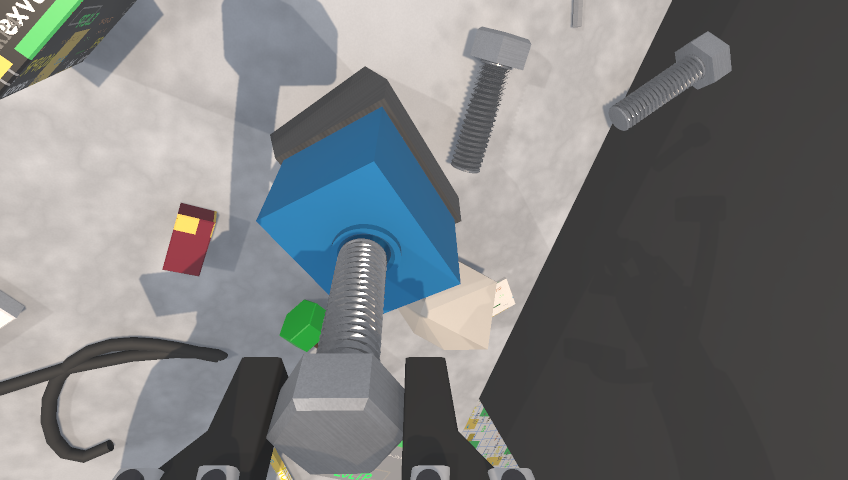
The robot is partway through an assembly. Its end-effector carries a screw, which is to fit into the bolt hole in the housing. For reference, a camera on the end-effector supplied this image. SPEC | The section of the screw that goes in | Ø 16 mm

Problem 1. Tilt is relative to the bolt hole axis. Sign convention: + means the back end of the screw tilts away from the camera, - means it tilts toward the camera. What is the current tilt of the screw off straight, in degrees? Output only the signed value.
-6

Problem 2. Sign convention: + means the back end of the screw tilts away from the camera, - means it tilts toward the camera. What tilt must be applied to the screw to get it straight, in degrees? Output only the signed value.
+6
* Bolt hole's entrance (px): (366, 256)
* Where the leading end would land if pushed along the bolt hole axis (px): (364, 244)
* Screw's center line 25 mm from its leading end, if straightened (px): (354, 317)
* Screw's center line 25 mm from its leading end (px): (354, 310)
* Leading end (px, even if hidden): (362, 257)
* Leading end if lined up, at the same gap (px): (364, 269)
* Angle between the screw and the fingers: 9°

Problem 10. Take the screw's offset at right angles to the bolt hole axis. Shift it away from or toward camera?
Away

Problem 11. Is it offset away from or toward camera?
Toward
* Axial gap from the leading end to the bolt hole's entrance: 6 mm
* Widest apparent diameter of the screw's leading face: 46 px
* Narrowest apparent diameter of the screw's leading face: 36 px
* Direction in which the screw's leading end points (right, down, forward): [-0.02, -0.55, 0.83]
